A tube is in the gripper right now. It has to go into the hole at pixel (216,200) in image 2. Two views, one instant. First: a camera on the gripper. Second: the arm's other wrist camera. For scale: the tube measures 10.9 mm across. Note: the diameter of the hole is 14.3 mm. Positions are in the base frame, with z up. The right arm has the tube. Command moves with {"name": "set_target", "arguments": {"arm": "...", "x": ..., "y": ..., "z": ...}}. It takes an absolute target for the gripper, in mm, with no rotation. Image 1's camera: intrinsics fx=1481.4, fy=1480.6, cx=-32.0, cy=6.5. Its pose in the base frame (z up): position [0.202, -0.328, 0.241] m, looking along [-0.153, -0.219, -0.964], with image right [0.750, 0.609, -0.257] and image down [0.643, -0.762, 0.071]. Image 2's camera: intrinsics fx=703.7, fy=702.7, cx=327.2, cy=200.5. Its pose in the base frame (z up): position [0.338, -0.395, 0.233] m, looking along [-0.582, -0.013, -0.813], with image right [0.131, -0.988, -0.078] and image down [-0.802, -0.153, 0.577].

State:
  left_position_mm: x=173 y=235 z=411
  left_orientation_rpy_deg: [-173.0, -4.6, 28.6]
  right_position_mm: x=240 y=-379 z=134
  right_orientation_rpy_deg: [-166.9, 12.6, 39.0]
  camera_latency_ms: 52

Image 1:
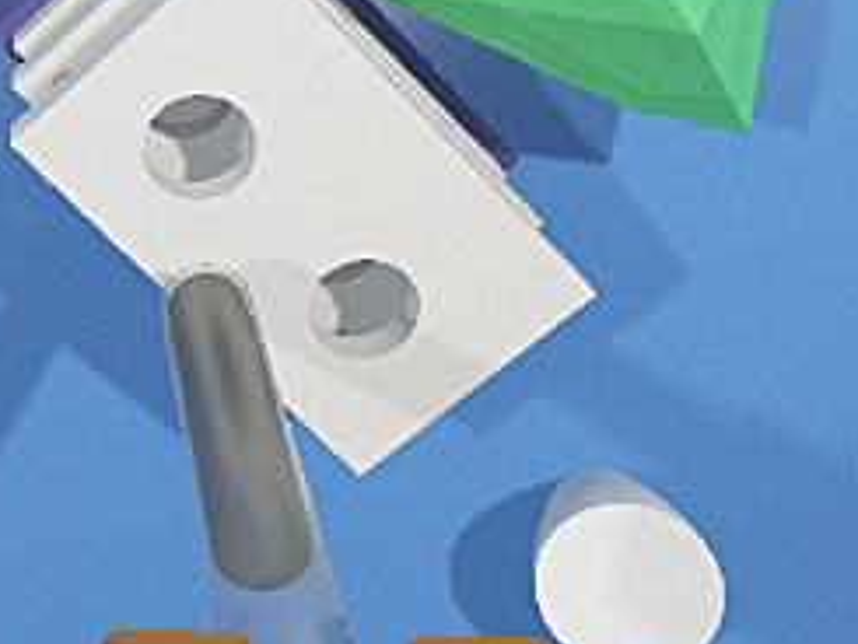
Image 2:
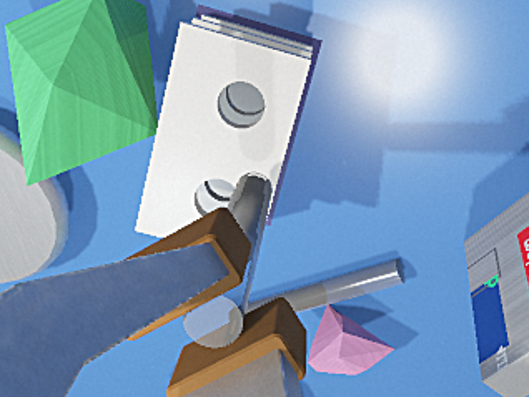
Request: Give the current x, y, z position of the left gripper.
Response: x=173 y=235 z=411
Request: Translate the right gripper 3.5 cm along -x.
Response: {"name": "set_target", "arguments": {"arm": "right", "x": 205, "y": -379, "z": 134}}
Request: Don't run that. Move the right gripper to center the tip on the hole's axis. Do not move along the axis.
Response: {"name": "set_target", "arguments": {"arm": "right", "x": 231, "y": -367, "z": 137}}
